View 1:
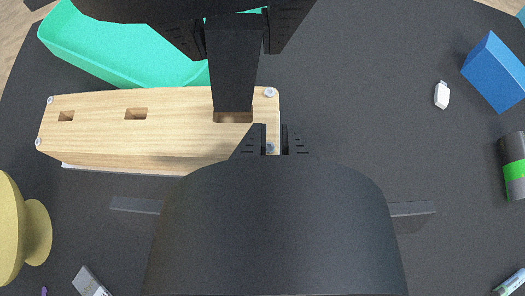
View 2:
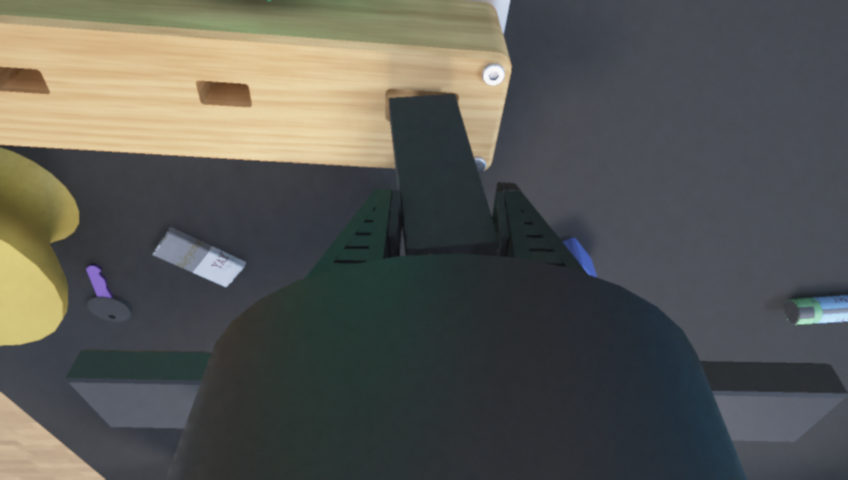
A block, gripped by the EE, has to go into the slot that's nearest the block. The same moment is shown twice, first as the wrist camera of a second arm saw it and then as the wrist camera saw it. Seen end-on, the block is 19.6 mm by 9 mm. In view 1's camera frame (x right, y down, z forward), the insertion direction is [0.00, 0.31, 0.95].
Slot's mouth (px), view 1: [232, 113]
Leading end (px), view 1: [232, 104]
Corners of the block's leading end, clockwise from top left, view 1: [214, 97], [250, 97], [250, 112], [214, 112]
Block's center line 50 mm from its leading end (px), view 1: [233, 42]
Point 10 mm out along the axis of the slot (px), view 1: [230, 104]
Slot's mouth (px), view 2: [421, 107]
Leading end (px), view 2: [422, 108]
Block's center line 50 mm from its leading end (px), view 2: [445, 224]
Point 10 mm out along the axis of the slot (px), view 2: [421, 125]
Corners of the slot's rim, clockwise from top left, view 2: [385, 88], [459, 93], [455, 126], [384, 121]
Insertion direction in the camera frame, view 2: [0.00, -0.71, 0.70]
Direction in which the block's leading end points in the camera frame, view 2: [-0.11, -0.71, 0.70]
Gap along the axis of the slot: 5.0 mm
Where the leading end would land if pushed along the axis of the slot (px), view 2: [422, 100]
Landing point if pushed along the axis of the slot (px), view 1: [233, 109]

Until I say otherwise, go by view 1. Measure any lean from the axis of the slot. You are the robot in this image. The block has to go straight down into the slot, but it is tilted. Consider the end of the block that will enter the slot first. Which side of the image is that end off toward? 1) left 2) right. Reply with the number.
1

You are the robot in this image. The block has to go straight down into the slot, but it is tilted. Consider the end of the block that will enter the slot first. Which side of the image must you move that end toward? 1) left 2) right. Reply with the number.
2

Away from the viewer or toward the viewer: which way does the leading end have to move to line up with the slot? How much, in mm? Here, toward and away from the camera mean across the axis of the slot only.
Toward, 2.5 mm

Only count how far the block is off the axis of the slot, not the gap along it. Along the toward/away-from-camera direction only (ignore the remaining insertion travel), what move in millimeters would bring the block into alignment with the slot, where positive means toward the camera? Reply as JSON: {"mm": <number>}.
{"mm": 2.5}

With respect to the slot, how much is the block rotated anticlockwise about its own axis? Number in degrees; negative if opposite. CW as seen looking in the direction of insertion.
+5

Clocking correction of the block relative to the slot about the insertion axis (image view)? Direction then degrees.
CW 5 deg
